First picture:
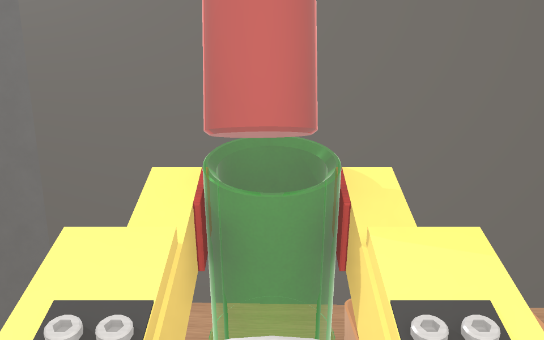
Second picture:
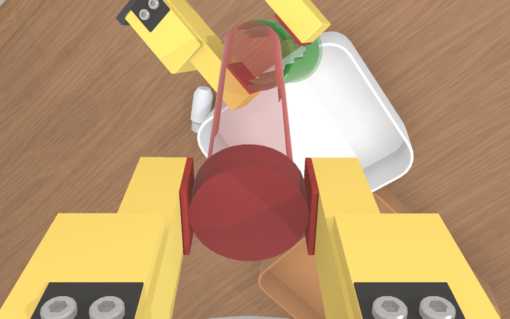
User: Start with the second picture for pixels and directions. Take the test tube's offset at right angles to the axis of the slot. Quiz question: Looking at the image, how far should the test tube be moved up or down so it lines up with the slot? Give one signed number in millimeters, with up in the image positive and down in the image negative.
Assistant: -4.0 mm
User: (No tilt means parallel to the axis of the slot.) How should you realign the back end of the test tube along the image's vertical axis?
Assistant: Tilt it up
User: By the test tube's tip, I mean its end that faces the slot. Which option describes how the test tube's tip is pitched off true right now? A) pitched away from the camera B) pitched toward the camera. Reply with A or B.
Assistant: A
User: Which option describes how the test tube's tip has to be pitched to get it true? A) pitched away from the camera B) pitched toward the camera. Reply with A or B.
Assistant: B
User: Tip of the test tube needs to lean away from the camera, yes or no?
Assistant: No
